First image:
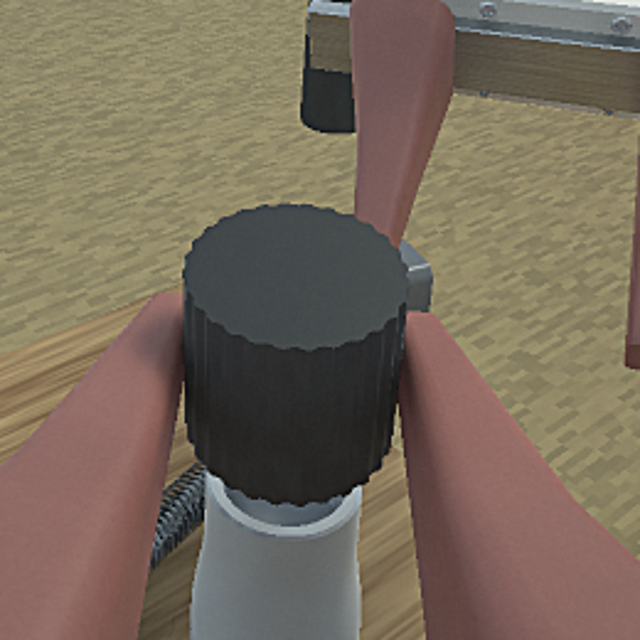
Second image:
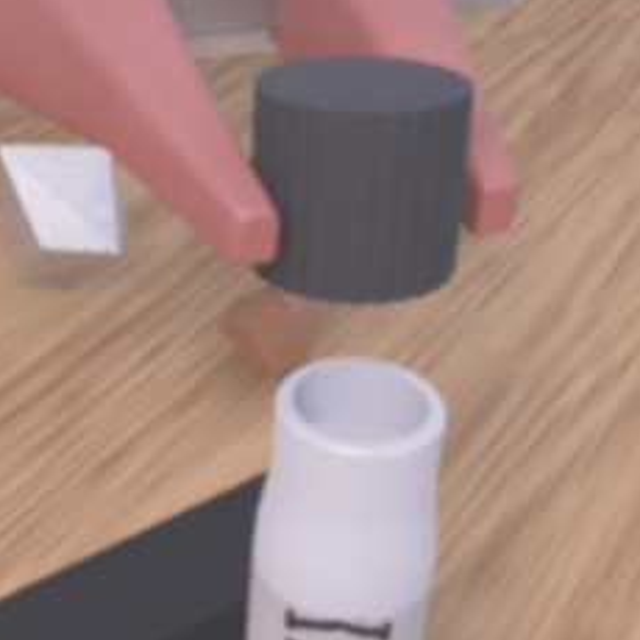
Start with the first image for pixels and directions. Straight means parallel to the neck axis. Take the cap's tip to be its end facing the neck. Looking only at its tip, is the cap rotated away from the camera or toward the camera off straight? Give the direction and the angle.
Away from the camera, 6°
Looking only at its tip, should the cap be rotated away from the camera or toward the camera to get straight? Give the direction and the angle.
Toward the camera, 6°
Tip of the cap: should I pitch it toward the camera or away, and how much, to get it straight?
Toward, 6°
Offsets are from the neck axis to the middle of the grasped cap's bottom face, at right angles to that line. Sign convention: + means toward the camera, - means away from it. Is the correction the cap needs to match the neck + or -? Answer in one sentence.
The correction is -.
